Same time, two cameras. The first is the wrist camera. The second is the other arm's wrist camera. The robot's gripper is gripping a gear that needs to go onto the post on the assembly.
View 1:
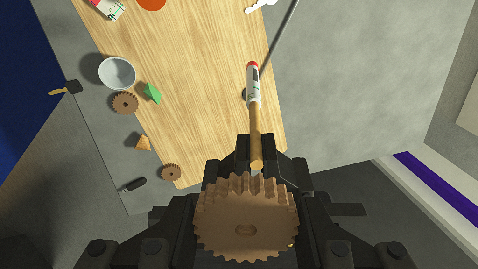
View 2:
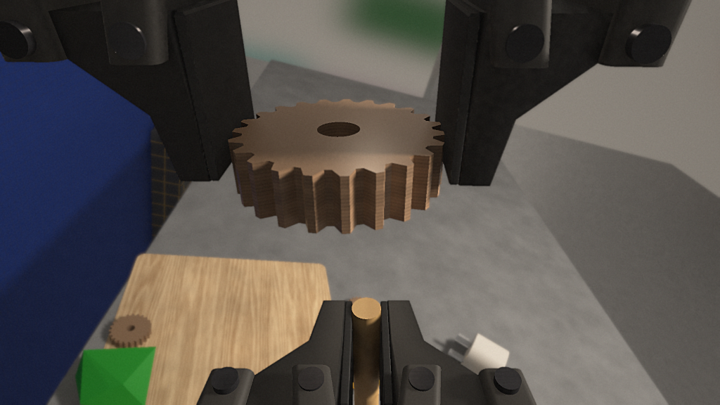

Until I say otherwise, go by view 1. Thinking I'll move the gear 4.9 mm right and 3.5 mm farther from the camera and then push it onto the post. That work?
Yes. It's already straight, so go ahead.
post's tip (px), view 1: [256, 165]
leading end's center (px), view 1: [245, 209]
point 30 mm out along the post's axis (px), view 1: [259, 215]
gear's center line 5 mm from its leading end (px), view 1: [245, 220]
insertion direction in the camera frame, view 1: [0.01, -0.55, 0.84]
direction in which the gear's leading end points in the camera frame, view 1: [0.01, -0.52, 0.85]
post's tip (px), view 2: [366, 308]
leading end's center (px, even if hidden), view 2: [340, 177]
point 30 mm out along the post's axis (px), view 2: [366, 187]
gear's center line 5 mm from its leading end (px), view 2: [339, 152]
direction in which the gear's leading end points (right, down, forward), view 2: [0.00, 0.87, 0.50]
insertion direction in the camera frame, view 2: [0.00, 0.85, 0.52]
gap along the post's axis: 30.0 mm
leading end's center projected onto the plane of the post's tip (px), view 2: [344, 296]
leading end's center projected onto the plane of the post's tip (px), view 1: [246, 159]
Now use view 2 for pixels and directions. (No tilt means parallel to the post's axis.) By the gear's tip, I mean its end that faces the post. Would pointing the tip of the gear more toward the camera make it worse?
Yes
